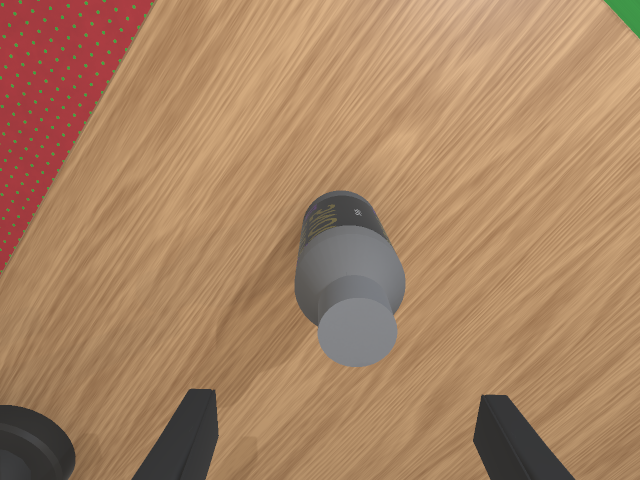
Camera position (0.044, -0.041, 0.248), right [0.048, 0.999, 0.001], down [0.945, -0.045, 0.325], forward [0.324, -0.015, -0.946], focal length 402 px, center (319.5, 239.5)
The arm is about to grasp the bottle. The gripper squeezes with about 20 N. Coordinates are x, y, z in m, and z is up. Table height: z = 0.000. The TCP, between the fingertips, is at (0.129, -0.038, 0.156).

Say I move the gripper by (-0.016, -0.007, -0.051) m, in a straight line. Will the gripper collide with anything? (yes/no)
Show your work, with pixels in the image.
Path of the gripper's tip: (347, 415) to (320, 287)
Height above the table: 0.156 m to 0.105 m
Nothing is in the way.
Answer: no
